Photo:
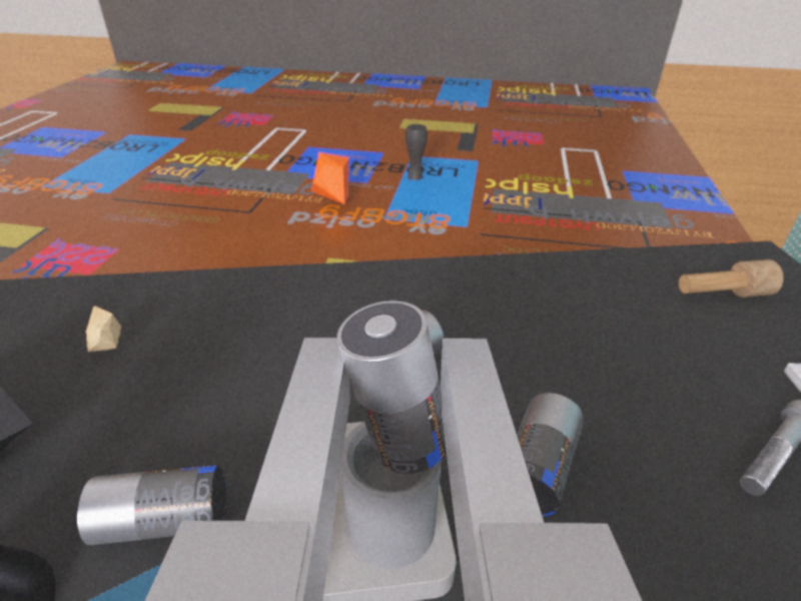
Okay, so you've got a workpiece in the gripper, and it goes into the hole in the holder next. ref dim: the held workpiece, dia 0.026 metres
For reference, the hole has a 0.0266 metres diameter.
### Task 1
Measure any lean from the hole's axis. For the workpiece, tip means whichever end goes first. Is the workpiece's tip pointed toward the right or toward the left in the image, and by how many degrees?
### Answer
Toward the right, 11°

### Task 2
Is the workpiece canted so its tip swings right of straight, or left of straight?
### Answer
Right

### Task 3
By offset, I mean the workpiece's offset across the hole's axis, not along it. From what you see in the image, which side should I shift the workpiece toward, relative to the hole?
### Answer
The left

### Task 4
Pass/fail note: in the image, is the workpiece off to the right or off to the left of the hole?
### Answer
Off to the right
